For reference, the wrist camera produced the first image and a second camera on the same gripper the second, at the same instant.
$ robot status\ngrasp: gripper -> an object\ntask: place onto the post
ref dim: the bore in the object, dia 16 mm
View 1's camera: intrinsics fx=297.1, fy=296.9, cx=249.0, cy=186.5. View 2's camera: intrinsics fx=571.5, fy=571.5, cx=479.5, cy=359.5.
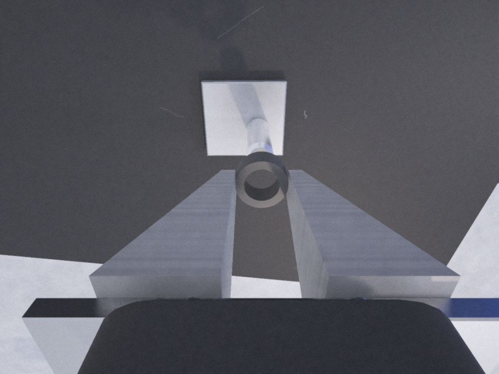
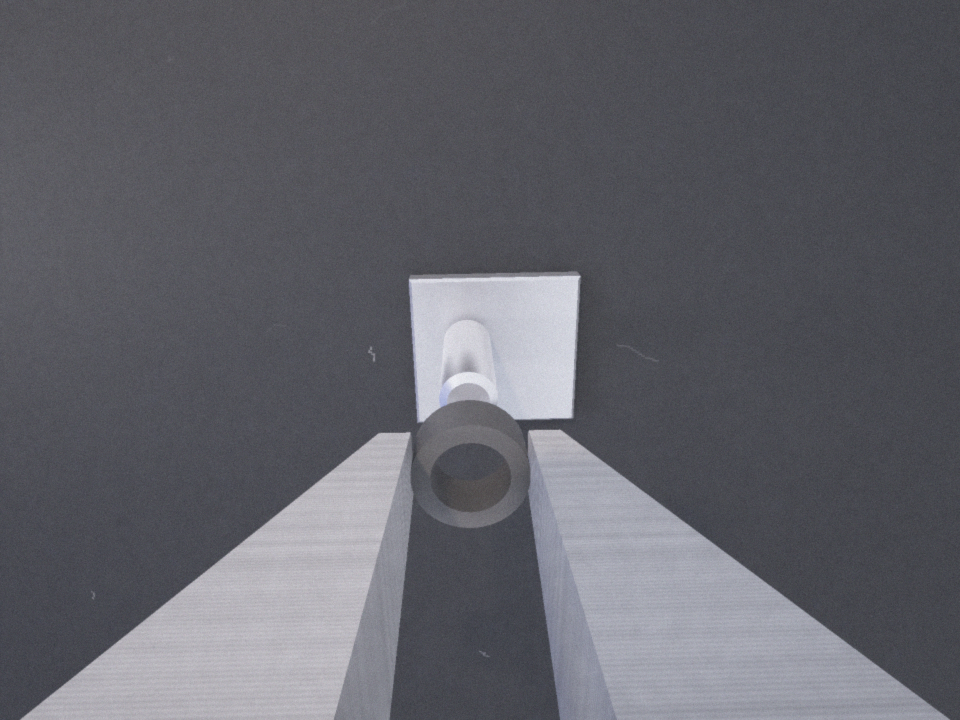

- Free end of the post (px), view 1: (260, 156)
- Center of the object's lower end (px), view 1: (261, 174)
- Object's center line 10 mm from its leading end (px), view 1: (261, 184)
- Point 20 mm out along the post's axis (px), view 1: (261, 173)
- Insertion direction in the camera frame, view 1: [0.00, -0.50, 0.87]
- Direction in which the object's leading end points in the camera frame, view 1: [0.01, -0.50, 0.87]
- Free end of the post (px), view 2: (468, 402)
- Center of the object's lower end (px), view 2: (469, 449)
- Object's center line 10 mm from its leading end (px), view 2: (470, 475)
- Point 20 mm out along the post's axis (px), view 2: (469, 443)
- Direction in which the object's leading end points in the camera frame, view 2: [-0.04, -0.37, 0.93]
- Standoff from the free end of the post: 22 mm
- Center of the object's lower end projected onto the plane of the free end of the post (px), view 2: (468, 404)
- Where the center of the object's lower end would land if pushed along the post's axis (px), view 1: (260, 155)

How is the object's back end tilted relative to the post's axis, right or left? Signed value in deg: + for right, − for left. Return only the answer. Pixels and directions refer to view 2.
0

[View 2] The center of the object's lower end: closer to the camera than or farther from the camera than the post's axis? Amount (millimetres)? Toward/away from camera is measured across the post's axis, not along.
Farther, 1 mm
